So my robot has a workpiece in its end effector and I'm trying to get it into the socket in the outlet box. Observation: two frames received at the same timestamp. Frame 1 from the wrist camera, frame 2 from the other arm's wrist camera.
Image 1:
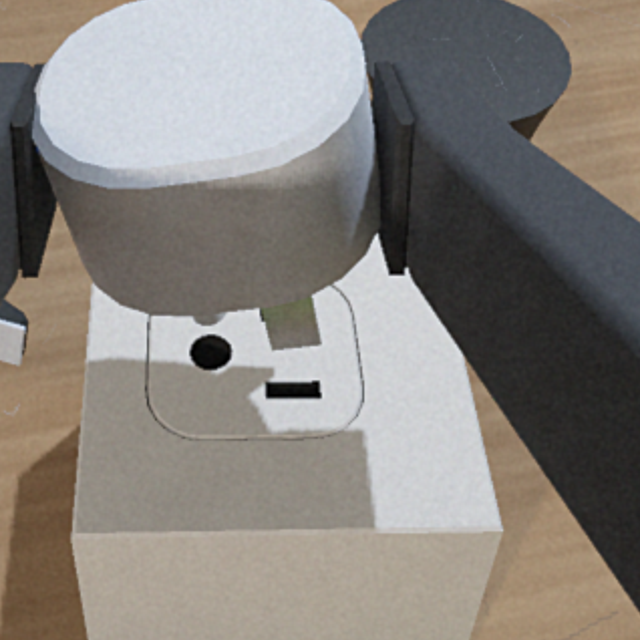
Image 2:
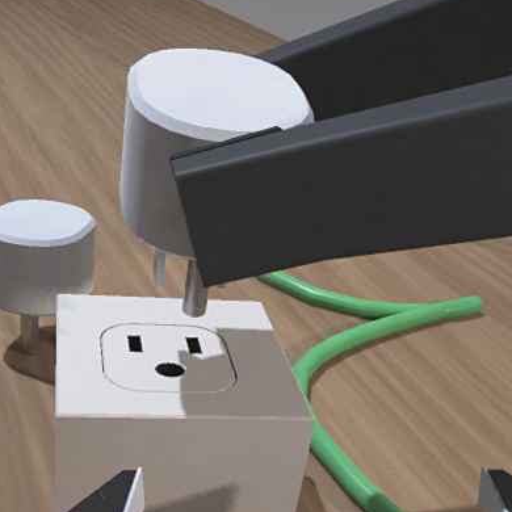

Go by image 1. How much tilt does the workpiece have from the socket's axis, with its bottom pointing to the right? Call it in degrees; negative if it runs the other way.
10.2
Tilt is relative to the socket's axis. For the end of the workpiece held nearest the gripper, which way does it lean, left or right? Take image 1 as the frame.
left
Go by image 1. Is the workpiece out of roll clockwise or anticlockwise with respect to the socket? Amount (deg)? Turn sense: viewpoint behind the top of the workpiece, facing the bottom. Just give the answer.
0.8° clockwise
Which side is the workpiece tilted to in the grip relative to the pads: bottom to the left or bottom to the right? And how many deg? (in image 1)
10.2° right
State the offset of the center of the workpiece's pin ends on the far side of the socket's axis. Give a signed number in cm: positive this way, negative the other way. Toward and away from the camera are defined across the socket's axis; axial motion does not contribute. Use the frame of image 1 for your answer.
-0.4
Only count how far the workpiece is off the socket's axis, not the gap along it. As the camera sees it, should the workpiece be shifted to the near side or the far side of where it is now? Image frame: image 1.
the far side
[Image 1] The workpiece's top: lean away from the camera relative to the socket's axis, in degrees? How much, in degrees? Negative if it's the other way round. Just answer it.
-0.9
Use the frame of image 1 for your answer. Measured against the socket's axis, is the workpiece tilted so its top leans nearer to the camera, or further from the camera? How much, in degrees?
0.9° nearer
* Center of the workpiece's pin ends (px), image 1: (254, 308)
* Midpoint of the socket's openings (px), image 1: (252, 351)
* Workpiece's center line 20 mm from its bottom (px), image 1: (227, 204)
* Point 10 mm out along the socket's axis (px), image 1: (254, 306)
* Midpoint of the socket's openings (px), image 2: (167, 356)
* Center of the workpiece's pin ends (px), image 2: (190, 294)
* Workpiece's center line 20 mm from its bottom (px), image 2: (204, 204)
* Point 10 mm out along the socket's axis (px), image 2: (171, 312)
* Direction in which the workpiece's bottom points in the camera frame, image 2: [-0.13, 0.72, 0.68]
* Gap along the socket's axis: 1.4 cm
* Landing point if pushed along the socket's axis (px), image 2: (183, 357)
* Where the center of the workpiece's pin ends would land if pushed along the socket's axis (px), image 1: (252, 373)
